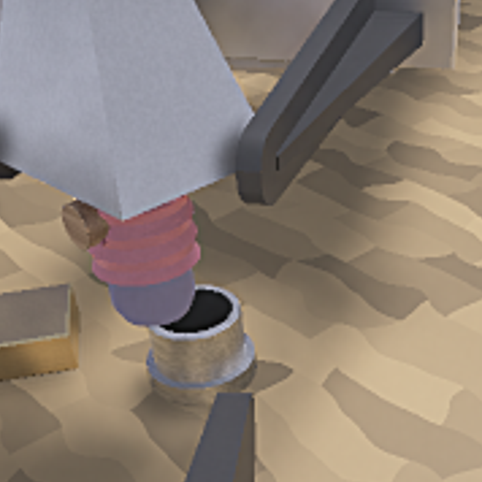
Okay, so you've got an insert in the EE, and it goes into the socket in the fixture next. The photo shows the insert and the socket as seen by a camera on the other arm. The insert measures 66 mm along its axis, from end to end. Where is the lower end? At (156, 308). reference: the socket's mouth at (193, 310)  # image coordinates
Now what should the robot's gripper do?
Move the insert 7.8 mm to the right and 14.9 mm away from the viewer. Then guide it straight in.
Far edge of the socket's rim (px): (188, 289)
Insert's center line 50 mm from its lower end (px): (109, 67)
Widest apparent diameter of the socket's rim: 80 px
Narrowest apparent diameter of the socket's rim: 43 px
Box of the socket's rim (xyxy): [153, 288, 232, 333]
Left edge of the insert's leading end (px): (123, 314)
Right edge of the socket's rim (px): (232, 303)
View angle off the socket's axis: 57 degrees
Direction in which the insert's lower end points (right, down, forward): [0.06, 0.82, 0.58]
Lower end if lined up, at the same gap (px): (185, 267)
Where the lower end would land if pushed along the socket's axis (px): (165, 353)
